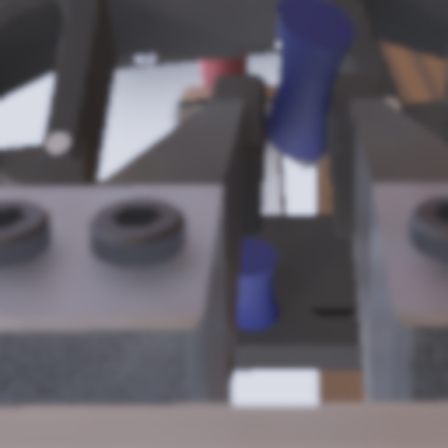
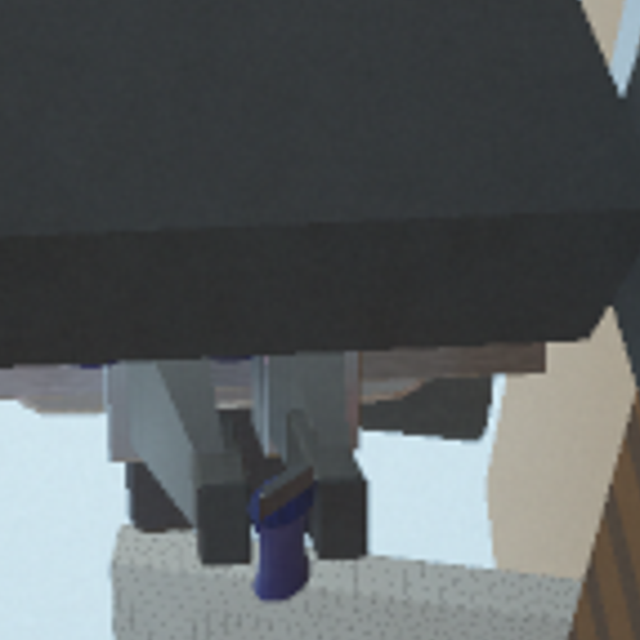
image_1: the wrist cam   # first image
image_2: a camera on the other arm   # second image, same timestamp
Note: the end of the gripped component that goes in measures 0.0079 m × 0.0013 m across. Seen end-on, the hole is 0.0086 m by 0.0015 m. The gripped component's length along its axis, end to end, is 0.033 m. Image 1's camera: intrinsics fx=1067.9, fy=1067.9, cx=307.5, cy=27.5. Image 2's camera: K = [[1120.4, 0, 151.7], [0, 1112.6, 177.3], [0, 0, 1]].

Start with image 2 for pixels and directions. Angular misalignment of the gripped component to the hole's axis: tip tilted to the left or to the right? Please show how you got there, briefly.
Tip at [282, 478]
30 mm back along its center line: [282, 568]
If it were straight, that would be at [263, 569]
The difference has a component of 18.0 px to the right
At about 7.59 px/mm, that's 18.0 / 7.59 = 2.4 mm
Its back end leans asin(2.4 / 30) = 5° that way, so its tip points to the left
So: Left
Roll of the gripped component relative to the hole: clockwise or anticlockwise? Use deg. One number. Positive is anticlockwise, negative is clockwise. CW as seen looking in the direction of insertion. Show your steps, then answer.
Across its tip, its midline runs from [256, 497] to [309, 460]
Matched to the hole, that would run from [249, 481] to [316, 475]
So it's rolled about 31° clockwise
So: -31
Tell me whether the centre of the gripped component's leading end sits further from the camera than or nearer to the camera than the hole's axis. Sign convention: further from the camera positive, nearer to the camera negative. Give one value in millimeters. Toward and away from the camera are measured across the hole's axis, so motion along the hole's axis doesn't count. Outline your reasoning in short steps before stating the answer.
Image 2: tip at [282, 478], hole at [413, 154]
Image 1: tip at [291, 157], hole at [333, 312]
Let g be the gap along the axis, d the offset away from image 2's camera, and s the offset to the right in image 2
s ≈ -4.6 mm
In image 2 it looks 39.5 mm out along the axis: 0.66 g - 0.75 d - 0.03 s = 39.5
In image 1 it looks 19.0 mm out along the axis: 0.29 g - 0.85 d + 0.43 s = 19.0
Solving: g = 51.6 mm, d = -7.1 mm
So: -7.1
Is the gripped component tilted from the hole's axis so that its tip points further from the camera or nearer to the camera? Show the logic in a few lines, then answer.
Tip at [282, 478]
30 mm back along its center line: [282, 568]
If it were straight, that would be at [263, 569]
The difference has a component of 5.8 px further from the camera
At about 7.29 px/mm, that's 5.8 / 7.29 = 0.8 mm
Its back end leans asin(0.8 / 30) = 2° that way, so its tip points nearer to the camera
So: Nearer
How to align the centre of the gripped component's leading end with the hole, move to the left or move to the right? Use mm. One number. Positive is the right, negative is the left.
4.6
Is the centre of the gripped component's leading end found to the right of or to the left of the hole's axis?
Left
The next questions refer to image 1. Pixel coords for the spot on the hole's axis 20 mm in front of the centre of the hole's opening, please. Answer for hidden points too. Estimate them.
[337, 273]
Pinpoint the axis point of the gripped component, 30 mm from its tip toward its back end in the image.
[312, 38]
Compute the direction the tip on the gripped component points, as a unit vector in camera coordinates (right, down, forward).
[-0.09, 0.53, 0.85]
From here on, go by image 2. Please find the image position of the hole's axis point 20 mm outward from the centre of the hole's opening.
[376, 288]
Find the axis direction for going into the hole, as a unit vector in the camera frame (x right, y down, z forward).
[-0.01, -0.62, -0.78]
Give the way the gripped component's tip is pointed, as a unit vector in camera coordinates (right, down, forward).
[-0.09, -0.62, -0.78]
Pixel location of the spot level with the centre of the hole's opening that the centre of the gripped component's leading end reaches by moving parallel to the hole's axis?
[339, 206]
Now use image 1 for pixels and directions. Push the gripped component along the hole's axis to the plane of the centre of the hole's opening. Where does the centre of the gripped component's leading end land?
[294, 284]
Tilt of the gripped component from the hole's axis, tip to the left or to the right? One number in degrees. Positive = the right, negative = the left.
-5
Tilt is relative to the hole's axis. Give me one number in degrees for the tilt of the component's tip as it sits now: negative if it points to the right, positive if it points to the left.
+5°
